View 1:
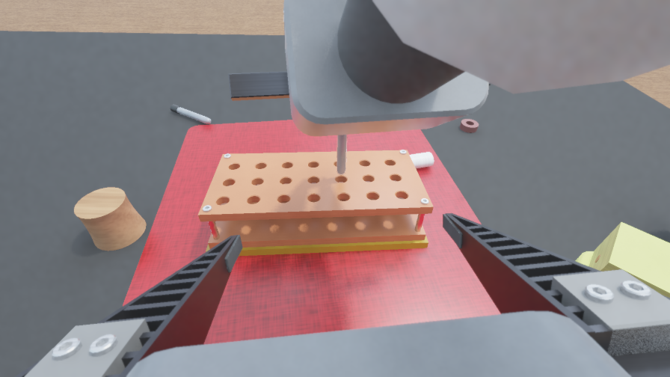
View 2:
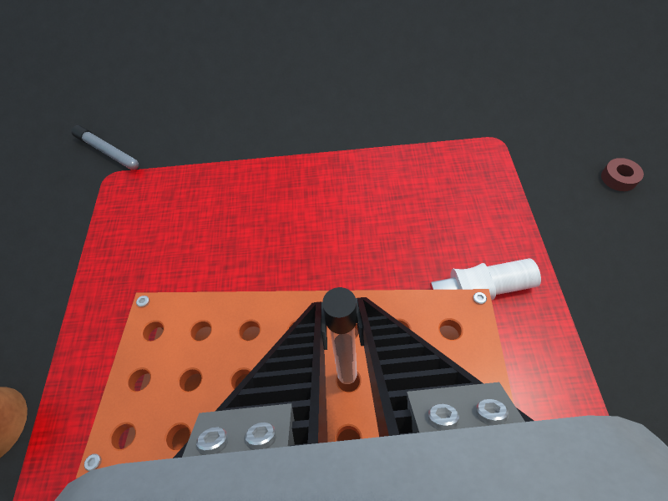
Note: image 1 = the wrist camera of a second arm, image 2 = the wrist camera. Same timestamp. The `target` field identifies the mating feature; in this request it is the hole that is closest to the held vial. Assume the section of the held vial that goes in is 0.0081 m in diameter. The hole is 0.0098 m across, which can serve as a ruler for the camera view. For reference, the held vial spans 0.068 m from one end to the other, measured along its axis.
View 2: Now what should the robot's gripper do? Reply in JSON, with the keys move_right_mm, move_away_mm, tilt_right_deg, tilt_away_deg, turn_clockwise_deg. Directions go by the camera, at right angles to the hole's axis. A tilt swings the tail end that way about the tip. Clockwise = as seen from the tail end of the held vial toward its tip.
{"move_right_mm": 0.3, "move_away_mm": 0.2, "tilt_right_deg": 0, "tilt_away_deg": 0, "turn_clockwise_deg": 0}
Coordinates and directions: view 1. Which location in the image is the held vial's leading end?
(341, 174)
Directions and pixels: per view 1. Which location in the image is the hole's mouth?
(341, 178)
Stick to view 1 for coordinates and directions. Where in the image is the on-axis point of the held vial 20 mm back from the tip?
(341, 153)
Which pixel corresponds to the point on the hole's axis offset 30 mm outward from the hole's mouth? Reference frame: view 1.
(342, 148)
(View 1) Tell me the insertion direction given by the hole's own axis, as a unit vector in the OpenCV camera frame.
[-0.02, 0.79, 0.62]
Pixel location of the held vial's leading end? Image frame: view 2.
(347, 376)
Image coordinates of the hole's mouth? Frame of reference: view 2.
(348, 380)
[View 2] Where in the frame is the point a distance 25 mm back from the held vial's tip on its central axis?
(345, 355)
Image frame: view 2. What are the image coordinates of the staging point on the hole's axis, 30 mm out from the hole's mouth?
(346, 355)
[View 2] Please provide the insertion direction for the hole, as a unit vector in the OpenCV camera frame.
[0.06, 0.56, 0.82]
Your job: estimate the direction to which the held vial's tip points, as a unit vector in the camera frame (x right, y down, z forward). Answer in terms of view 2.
[0.06, 0.56, 0.82]
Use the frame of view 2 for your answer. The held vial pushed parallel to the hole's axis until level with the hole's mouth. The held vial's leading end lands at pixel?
(347, 380)
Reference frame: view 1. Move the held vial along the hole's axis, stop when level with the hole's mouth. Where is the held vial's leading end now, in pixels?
(340, 179)
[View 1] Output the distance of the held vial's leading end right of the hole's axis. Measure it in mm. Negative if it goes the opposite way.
-0.3
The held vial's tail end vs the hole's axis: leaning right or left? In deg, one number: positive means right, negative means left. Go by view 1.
-0.1
